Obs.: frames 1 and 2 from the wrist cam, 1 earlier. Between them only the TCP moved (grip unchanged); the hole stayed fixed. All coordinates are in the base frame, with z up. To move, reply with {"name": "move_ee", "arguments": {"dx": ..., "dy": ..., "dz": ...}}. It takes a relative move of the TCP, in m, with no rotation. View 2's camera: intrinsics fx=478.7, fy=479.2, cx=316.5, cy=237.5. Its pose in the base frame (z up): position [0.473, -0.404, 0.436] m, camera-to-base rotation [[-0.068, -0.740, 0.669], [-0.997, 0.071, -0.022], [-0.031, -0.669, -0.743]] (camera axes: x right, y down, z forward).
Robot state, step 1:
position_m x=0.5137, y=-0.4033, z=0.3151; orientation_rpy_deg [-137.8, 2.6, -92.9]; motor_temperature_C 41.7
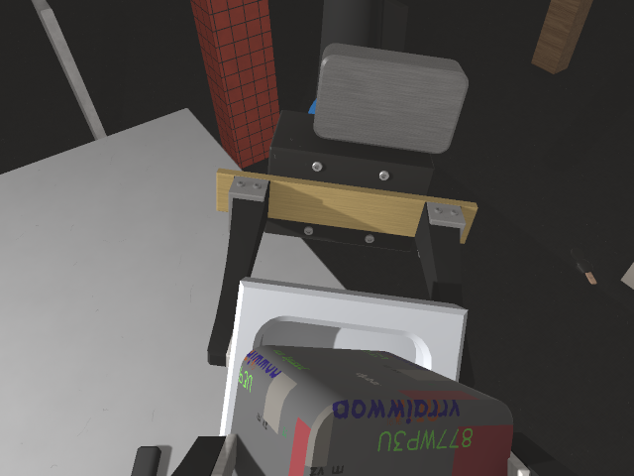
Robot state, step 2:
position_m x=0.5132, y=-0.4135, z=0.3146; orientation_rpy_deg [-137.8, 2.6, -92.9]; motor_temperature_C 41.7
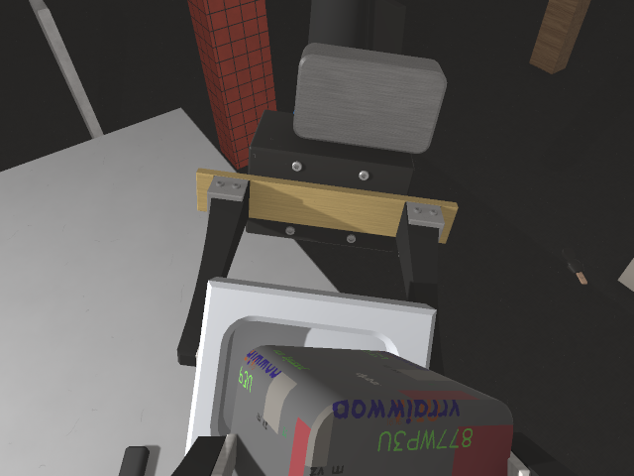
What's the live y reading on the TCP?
-0.4135
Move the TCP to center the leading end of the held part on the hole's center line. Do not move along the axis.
{"name": "move_ee", "arguments": {"dx": -0.0001, "dy": 0.0036, "dz": -0.0001}}
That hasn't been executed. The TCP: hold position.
{"name": "move_ee", "arguments": {"dx": 0.0000, "dy": 0.0000, "dz": 0.0000}}
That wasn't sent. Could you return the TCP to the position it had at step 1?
{"name": "move_ee", "arguments": {"dx": 0.0005, "dy": 0.0102, "dz": 0.0005}}
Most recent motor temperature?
41.7 C
